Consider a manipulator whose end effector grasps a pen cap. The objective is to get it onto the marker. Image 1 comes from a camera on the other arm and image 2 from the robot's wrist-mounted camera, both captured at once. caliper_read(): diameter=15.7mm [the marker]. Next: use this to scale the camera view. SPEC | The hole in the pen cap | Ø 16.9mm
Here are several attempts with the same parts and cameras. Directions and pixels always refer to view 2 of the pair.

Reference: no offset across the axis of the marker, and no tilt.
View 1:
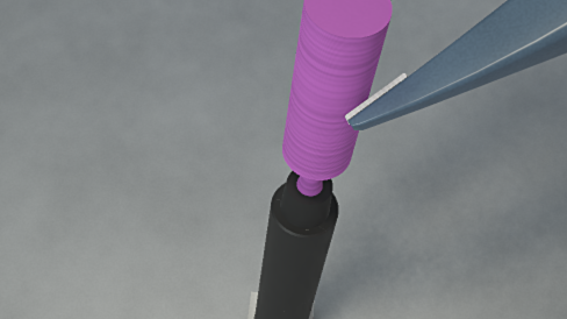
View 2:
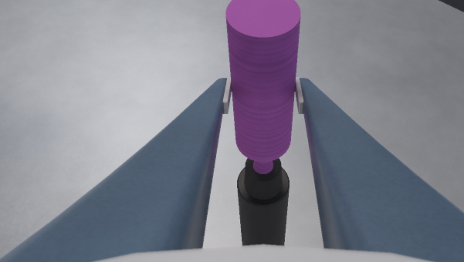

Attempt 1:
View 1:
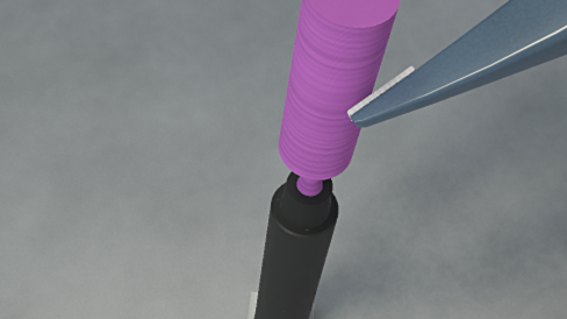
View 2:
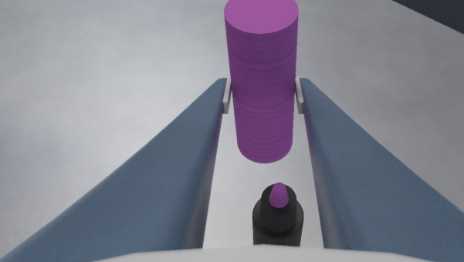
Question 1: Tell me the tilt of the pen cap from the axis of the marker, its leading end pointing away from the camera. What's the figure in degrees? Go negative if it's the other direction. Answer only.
0

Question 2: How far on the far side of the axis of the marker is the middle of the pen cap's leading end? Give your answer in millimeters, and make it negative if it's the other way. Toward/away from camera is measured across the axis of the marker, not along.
6

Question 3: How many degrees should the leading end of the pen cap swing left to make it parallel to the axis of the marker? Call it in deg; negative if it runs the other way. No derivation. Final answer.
1

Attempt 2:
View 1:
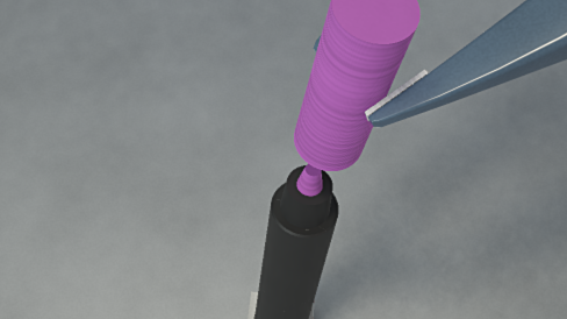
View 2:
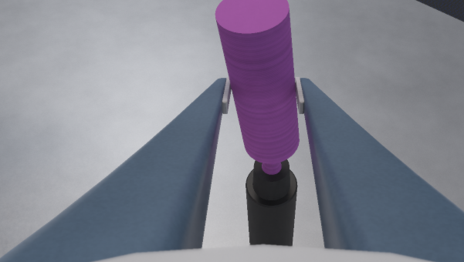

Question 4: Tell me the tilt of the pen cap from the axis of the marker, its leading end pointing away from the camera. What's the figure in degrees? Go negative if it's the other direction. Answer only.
0

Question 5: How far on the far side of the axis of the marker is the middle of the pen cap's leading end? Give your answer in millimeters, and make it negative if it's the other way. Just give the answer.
-3

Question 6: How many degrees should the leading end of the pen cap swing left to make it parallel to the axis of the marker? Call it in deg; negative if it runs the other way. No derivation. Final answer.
5

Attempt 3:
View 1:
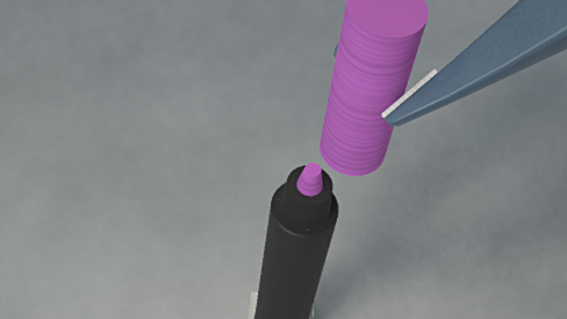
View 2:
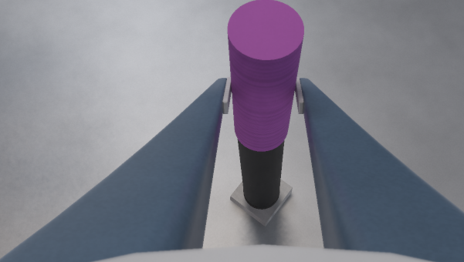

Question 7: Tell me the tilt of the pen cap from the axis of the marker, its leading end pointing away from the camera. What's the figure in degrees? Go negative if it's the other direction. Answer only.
0

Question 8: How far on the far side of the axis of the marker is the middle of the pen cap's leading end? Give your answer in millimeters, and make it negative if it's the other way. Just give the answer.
-14

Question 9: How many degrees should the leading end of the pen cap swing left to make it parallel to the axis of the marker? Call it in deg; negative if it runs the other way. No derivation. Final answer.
-1
